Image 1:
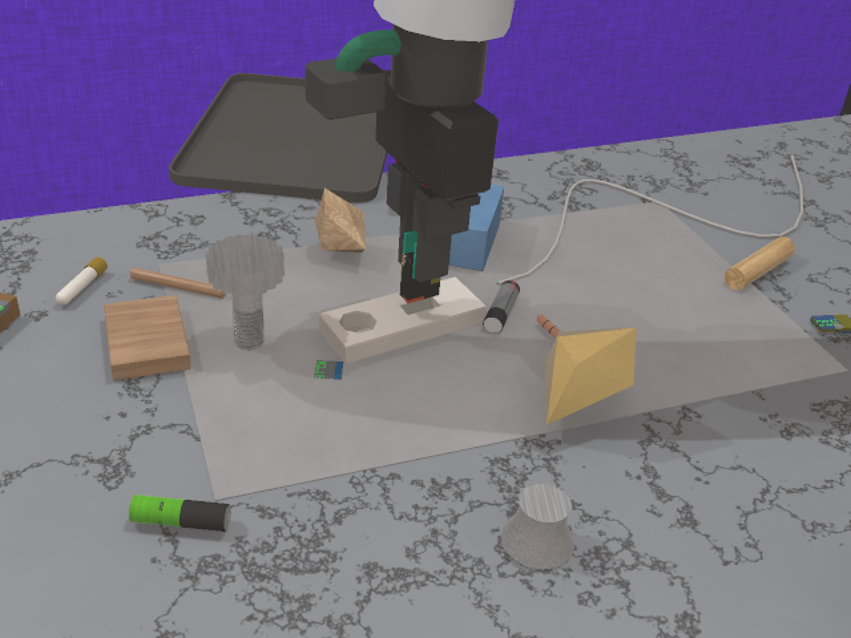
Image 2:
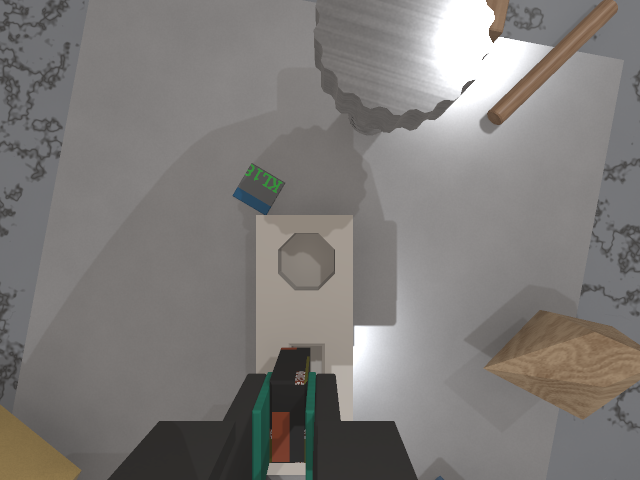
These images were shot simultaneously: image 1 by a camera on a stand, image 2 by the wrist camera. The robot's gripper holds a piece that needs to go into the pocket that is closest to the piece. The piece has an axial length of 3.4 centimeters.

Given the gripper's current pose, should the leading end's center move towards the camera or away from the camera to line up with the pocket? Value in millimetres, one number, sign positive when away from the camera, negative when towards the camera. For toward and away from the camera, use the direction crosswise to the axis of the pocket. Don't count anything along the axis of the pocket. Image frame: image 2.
3.3
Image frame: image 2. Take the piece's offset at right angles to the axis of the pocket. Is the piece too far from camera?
No
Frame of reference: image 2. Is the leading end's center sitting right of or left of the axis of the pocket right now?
Left
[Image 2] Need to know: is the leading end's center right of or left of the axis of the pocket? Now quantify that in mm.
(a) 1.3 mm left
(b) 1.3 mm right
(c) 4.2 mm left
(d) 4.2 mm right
c
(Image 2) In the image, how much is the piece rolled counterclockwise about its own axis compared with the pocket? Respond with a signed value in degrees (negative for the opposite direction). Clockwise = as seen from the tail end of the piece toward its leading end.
0
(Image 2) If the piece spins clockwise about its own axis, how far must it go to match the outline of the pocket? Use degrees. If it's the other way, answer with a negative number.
0
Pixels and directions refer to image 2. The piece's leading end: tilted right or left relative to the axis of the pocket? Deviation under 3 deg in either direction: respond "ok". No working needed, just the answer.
ok
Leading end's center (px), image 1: (419, 296)
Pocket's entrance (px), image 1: (420, 304)
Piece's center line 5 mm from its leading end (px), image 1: (419, 289)
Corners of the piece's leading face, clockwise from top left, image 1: (401, 296), (430, 288), (437, 295), (408, 303)
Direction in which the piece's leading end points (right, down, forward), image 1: [-0.07, 0.81, 0.58]
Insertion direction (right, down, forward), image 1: [-0.07, 0.81, 0.58]
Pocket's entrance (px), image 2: (306, 377)
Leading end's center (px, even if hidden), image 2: (296, 378)
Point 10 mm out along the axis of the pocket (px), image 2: (305, 387)
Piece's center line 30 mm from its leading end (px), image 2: (289, 416)
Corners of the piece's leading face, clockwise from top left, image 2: (283, 349), (308, 349), (308, 407), (283, 407)
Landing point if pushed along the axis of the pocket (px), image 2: (297, 368)
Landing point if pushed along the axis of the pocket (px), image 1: (418, 308)
